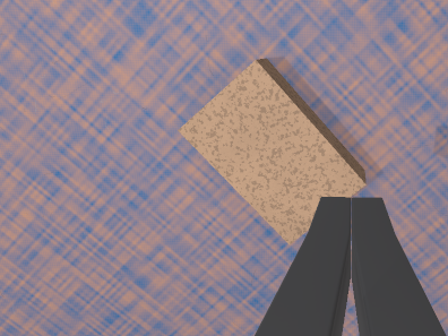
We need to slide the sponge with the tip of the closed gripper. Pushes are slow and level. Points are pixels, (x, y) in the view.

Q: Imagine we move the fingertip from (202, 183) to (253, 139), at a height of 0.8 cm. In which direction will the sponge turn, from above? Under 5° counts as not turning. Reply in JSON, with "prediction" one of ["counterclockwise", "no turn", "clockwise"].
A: {"prediction": "clockwise"}
